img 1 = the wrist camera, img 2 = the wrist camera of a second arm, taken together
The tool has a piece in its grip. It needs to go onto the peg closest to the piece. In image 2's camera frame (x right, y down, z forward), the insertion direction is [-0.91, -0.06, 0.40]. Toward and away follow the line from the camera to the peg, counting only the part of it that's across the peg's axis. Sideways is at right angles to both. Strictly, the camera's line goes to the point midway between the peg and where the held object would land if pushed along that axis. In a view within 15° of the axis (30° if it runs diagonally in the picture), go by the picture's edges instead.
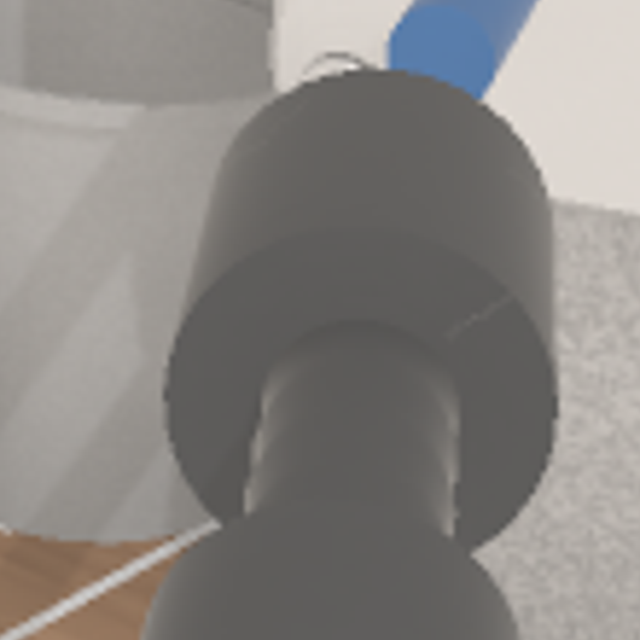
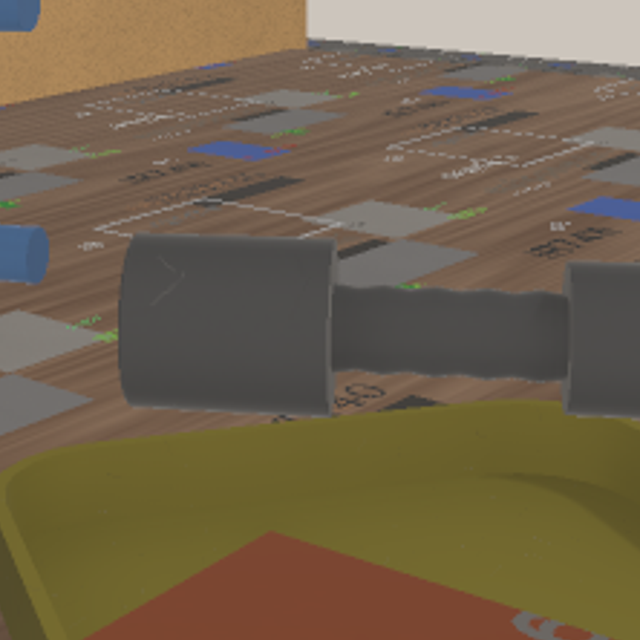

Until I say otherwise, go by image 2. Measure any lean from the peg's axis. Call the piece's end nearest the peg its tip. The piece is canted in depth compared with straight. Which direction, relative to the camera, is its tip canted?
Toward the camera
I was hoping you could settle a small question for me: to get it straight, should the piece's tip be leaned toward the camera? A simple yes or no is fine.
No
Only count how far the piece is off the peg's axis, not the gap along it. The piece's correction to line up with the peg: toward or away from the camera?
Toward
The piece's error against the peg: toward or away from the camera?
Away
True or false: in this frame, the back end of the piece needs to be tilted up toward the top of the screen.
False
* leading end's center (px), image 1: (380, 234)
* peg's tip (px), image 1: (440, 60)
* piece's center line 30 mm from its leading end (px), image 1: (344, 560)
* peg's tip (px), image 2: (37, 255)
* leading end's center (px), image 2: (133, 319)
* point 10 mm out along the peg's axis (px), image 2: (139, 263)
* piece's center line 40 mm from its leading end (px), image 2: (596, 338)
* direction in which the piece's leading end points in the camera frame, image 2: [-0.97, -0.02, 0.24]
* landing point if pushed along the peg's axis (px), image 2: (38, 310)
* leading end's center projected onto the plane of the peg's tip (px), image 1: (422, 163)
